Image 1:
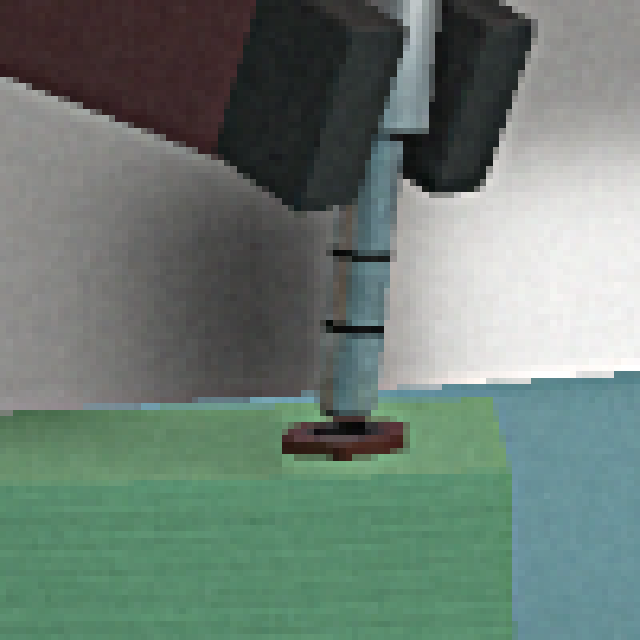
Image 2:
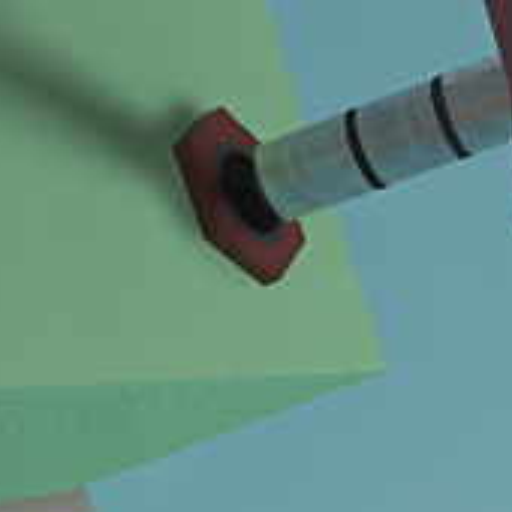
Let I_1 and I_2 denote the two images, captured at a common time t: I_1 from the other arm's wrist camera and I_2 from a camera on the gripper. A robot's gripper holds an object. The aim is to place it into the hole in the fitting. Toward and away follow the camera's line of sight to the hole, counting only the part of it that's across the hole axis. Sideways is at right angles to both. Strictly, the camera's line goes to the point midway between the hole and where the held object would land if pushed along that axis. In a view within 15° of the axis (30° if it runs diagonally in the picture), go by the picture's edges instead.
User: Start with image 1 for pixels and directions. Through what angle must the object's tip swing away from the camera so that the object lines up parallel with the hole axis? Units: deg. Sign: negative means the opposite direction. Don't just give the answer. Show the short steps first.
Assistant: If it were straight, the object would be seen about 79° from end-on
It's seen about 78° from end-on
Its back end leans 79 - 78 = 1° nearer to the camera, so its tip points further from the camera
Final answer: -1
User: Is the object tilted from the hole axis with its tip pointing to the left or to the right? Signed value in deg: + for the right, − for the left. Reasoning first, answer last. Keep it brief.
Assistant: Tip at (344, 415)
20 mm back along its center line: (364, 223)
If it were straight, that would be at (337, 222)
The difference has a component of 26.8 px to the right
At about 9.8 px/mm, that's 26.8 / 9.8 = 2.7 mm
Its back end leans asin(2.7 / 20) = 8° that way, so its tip points to the left
Final answer: -8
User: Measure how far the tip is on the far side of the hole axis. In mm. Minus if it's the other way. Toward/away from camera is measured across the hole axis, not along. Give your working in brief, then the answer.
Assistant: Image 1: tip at (344, 415), hole at (345, 430)
Image 2: tip at (266, 186), hole at (250, 193)
Let g be the gap along the axis, d the offset away from image 1's camera, and s the offset to the right in image 1
s ≈ 0.0 mm
In image 1 it looks 1.5 mm out along the axis: 0.98 g + 0.19 d = 1.5
In image 2 it looks 0.0 mm across the axis (down is positive): -0.97 d + 0.26 s = 0.0
Solving: g = 1.5 mm, d = 0.0 mm
Final answer: 0.0
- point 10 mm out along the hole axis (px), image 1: (341, 334)
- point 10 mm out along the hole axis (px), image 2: (350, 148)
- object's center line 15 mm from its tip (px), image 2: (431, 125)
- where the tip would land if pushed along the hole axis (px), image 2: (250, 193)
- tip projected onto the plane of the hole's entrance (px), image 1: (345, 430)
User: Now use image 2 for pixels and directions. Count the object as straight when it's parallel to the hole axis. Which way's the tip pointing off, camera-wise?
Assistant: Toward the camera.
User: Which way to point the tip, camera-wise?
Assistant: Away from the camera.
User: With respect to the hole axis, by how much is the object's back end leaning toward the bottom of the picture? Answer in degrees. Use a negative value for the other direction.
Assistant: 3
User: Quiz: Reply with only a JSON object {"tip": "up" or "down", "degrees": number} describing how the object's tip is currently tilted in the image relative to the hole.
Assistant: {"tip": "up", "degrees": 3}
